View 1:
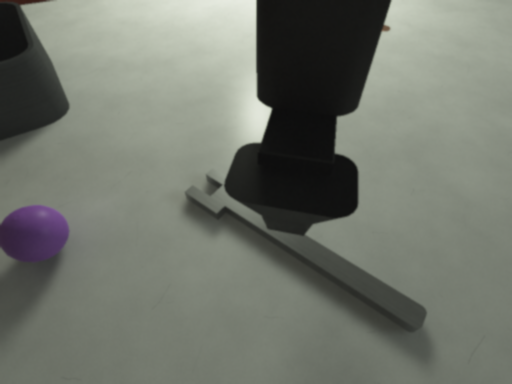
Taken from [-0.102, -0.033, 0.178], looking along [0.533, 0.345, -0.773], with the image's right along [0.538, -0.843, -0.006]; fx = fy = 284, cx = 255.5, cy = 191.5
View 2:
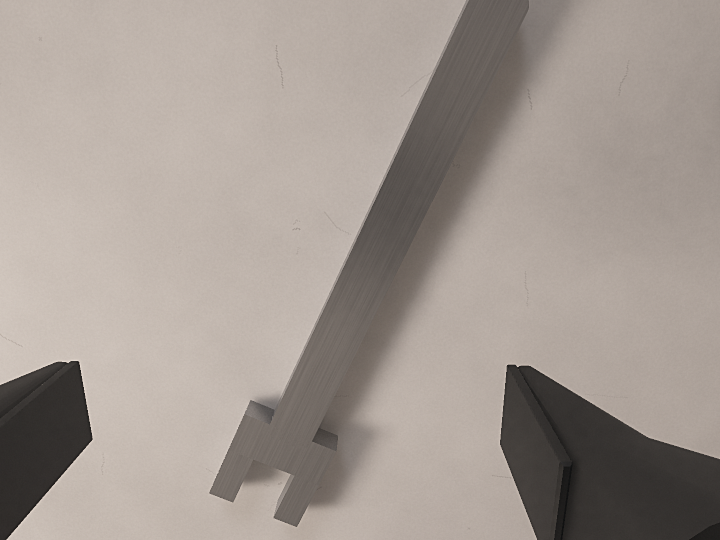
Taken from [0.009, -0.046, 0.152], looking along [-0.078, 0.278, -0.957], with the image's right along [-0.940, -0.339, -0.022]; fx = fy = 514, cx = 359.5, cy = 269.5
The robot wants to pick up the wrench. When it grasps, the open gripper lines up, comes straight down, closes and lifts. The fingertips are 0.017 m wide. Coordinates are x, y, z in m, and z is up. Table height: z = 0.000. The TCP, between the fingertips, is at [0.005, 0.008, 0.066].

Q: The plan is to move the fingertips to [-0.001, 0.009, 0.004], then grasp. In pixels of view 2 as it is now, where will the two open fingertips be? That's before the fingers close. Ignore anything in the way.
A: [209, 302] and [469, 304]

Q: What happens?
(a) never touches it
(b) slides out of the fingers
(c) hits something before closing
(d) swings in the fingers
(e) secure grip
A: e

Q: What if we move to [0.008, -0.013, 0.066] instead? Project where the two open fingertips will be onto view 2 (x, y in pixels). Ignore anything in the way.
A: [94, 295] and [538, 298]

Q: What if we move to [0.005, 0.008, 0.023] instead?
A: [169, 318] and [464, 320]
